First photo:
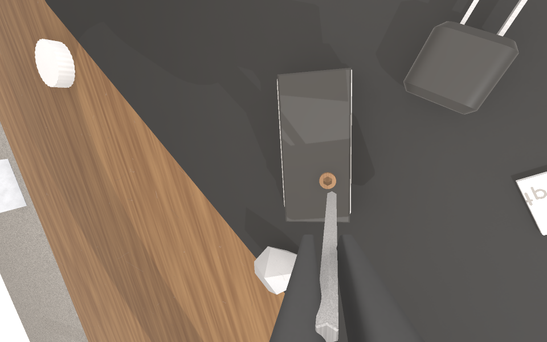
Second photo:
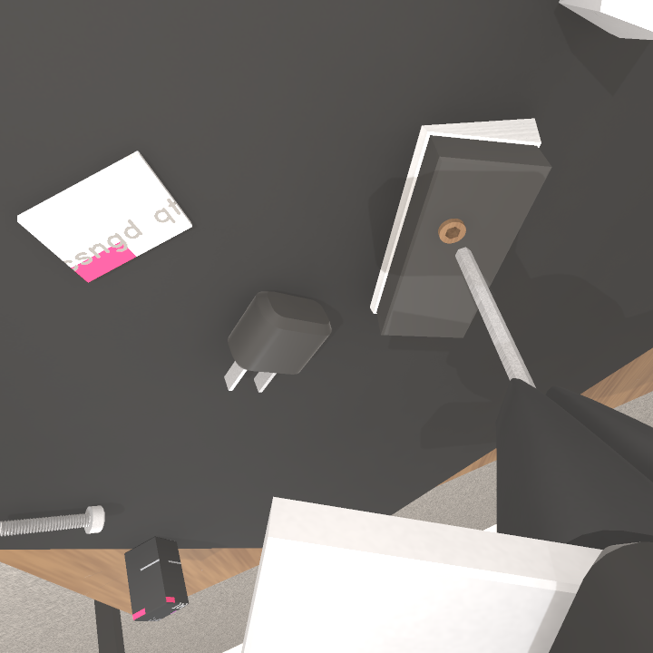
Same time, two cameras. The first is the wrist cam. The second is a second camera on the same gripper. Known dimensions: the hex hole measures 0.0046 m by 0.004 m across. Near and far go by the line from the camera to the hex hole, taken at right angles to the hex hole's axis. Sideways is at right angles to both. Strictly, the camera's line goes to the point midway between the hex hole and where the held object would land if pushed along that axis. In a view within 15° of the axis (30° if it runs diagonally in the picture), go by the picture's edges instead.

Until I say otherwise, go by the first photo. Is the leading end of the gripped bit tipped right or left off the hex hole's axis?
Right

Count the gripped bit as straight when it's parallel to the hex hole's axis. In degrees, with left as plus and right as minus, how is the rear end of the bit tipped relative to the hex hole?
+3°

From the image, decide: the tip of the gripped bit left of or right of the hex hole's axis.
Right

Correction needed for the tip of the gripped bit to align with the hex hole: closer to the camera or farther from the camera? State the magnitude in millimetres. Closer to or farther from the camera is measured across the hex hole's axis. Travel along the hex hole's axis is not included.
Closer, 3 mm

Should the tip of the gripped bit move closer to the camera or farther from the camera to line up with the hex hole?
Closer

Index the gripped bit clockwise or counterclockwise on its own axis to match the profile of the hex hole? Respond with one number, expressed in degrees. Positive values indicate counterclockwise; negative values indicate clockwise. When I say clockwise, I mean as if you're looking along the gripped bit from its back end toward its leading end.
3

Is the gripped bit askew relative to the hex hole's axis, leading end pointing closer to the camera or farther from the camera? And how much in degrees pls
0 degrees
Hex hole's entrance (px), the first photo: (327, 181)
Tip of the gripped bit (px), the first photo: (331, 195)
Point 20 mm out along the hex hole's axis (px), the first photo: (328, 194)
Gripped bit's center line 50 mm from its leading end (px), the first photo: (329, 262)
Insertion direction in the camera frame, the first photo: [0.18, -0.25, 0.95]
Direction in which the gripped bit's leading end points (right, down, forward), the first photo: [0.22, -0.25, 0.94]
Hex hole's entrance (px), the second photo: (452, 232)
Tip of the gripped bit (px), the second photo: (462, 252)
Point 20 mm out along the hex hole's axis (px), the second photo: (470, 278)
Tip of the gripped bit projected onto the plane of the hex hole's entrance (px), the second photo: (451, 224)
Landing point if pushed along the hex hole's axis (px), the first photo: (330, 187)
